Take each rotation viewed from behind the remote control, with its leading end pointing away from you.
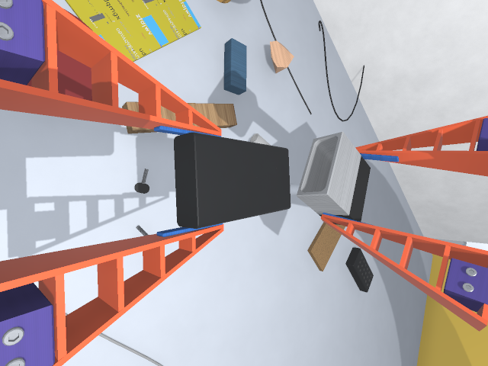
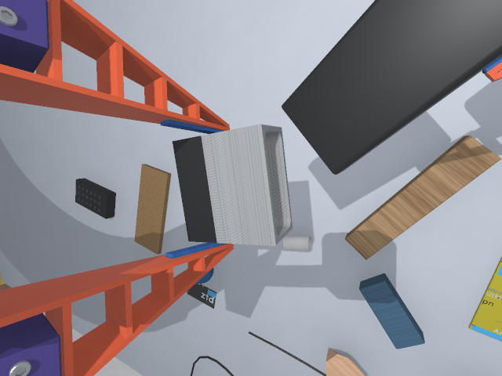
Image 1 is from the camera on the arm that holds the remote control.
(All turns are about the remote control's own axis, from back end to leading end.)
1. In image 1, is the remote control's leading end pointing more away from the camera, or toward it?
away
